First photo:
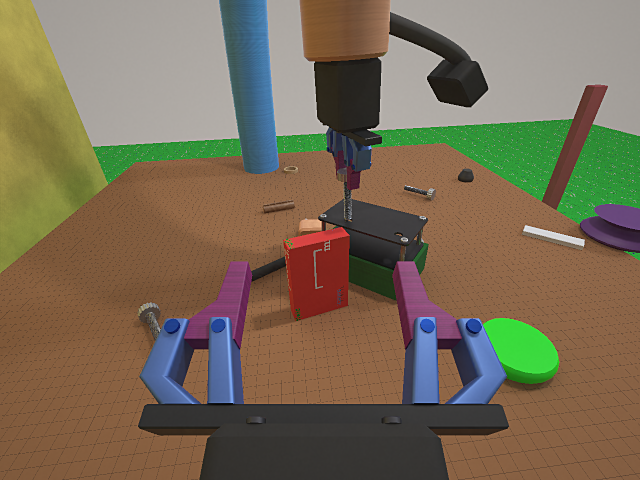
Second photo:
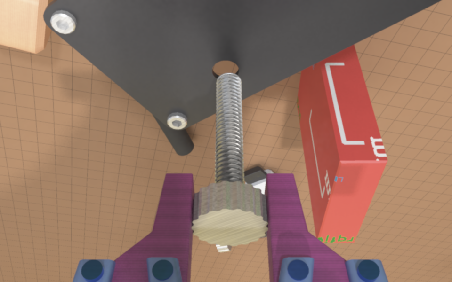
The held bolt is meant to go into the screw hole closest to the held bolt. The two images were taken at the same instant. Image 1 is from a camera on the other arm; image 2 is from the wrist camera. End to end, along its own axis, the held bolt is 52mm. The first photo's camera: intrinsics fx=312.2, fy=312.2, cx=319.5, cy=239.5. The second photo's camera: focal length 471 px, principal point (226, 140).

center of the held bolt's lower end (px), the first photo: (347, 218)
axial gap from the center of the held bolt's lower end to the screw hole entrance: 3.2 mm
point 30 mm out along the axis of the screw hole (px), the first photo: (349, 194)
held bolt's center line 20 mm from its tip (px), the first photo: (347, 200)
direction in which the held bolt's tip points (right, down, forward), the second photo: [0.00, -0.78, 0.63]
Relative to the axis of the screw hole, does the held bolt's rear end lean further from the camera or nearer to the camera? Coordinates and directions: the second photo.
further
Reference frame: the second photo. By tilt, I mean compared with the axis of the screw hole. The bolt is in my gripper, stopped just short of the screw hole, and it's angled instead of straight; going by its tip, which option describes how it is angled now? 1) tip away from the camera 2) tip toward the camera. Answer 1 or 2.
2
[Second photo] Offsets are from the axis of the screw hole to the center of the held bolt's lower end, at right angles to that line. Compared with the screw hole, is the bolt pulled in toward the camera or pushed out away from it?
Pushed out
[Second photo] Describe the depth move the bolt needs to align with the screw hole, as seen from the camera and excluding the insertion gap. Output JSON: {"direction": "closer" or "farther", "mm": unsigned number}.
{"direction": "closer", "mm": 1.5}
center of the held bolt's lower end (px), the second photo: (228, 81)
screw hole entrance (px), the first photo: (348, 220)
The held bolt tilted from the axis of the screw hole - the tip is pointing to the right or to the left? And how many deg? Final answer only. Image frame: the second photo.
0°
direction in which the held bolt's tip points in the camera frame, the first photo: [0.06, 0.84, 0.54]
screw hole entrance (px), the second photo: (225, 71)
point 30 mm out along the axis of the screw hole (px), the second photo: (225, 142)
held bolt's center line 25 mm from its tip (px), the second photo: (229, 143)
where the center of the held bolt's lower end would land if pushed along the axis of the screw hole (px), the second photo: (228, 74)
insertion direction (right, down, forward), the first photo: [0.03, 0.84, 0.53]
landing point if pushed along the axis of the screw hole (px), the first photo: (347, 220)
